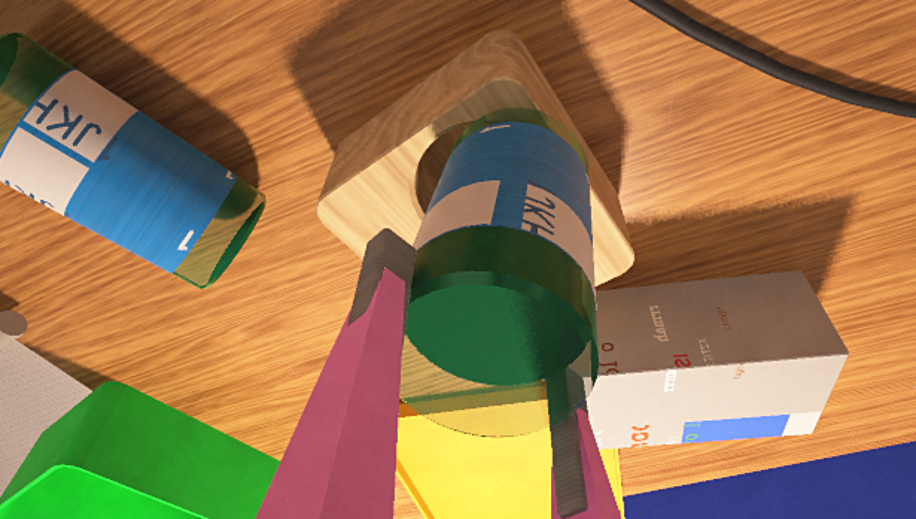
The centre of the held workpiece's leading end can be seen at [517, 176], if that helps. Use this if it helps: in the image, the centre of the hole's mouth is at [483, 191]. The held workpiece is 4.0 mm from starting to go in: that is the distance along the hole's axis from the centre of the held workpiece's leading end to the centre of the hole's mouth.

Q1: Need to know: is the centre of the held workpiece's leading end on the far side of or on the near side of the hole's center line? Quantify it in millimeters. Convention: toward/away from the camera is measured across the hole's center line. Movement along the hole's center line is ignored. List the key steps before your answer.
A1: Leading end at [517, 176], hole at [483, 191]
Gap along the axis ≈ 4.0 mm
Pushed straight in, it lands at [517, 170]
Its miss has a component of 19.1 px to the near side
Scale that way ≈ 2.28 px/mm
Offset = 19.1 / 2.28 = 8.4 mm
=> 8.4 mm to the near side
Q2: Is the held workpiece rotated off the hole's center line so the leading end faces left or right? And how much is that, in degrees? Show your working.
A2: Leading end at [517, 176]
50 mm back along its center line: [505, 247]
If it were straight, that would be at [523, 263]
The difference has a component of 17.5 px left
At about 3.25 px/mm, that's 17.5 / 3.25 = 5.4 mm
Its back end leans asin(5.4 / 50) = 6° that way, so its leading end points right
=> 6° right
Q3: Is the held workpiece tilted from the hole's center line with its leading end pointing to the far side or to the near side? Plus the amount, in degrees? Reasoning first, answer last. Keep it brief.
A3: If it were straight, the held workpiece would be seen about 32° from end-on
It's seen about 25° from end-on
Its back end leans 32 - 25 = 7° to the near side, so its leading end points to the far side
=> 7° to the far side
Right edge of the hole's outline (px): [553, 189]
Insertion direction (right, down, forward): [0.00, -0.71, 0.70]
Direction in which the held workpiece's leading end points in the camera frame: [0.11, -0.62, 0.77]
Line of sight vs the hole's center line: 33°
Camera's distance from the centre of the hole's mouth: 22.7 cm
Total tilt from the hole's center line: 9°
